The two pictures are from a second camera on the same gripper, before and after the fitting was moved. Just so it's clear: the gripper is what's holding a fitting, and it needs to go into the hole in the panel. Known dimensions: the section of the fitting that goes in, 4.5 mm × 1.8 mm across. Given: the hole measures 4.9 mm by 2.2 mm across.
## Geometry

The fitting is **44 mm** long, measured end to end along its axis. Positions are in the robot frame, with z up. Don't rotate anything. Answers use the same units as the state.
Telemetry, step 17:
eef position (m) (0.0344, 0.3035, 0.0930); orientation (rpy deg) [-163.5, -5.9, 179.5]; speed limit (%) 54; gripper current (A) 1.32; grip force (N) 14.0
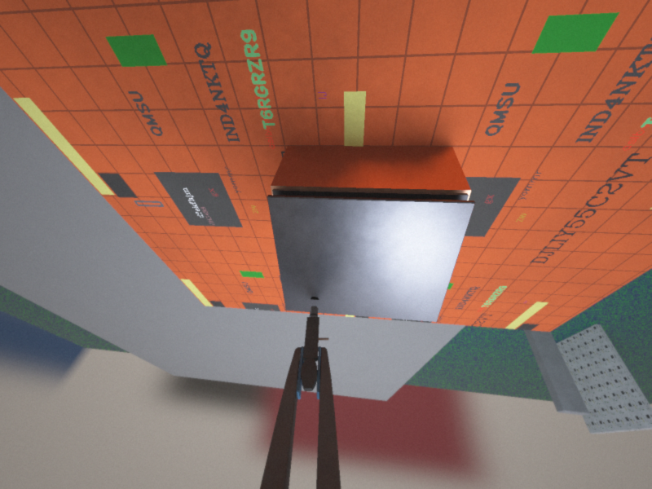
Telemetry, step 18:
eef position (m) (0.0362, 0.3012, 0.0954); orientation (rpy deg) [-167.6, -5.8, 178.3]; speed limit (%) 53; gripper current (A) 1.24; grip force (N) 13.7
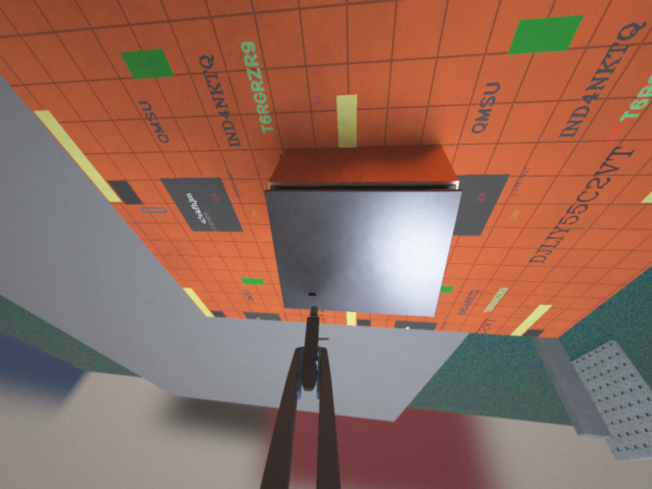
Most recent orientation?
[-167.6, -5.8, 178.3]
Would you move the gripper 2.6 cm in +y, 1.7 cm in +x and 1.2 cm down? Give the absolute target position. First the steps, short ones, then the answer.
Now at (0.0362, 0.3012, 0.0954)
Move by (0.0170, 0.0260, -0.0120)
x: 0.0362 + 0.0170 = 0.0532
y: 0.3012 + 0.0260 = 0.3272
z: 0.0954 - 0.0120 = 0.0834
Final answer: (0.0532, 0.3272, 0.0834)
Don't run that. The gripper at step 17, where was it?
(0.0344, 0.3035, 0.0930)
